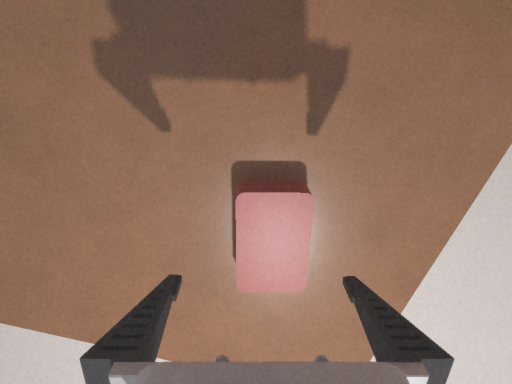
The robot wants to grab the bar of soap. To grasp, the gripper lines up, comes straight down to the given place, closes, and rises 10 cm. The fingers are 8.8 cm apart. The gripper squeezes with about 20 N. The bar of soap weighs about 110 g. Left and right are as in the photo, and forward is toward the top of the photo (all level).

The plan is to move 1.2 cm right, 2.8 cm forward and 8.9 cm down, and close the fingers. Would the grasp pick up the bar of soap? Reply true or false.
false

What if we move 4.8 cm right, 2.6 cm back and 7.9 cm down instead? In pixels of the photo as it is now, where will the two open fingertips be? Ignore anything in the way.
(263, 242) and (370, 244)

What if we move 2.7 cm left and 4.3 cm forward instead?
(118, 206) and (297, 209)

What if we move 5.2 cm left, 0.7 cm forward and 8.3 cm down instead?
(135, 204) and (248, 206)

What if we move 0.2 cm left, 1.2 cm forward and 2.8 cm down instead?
(186, 232) and (329, 234)

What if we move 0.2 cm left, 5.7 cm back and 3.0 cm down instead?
(195, 317) and (319, 318)

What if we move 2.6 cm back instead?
(186, 315) and (337, 315)

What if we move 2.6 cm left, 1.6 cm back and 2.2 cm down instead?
(149, 277) and (288, 278)
